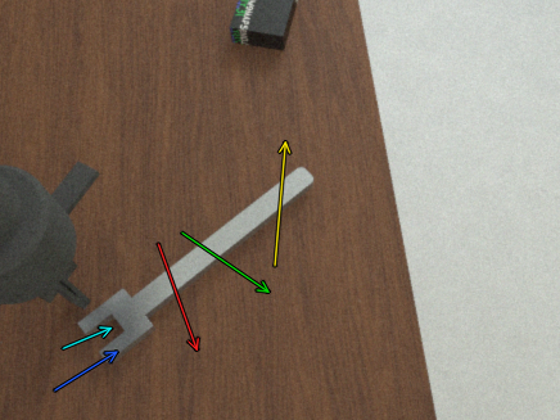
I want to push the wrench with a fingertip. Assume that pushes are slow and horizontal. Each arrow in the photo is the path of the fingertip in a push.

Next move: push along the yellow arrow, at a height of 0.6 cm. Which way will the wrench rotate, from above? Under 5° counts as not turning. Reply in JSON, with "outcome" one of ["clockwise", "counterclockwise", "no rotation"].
{"outcome": "counterclockwise"}
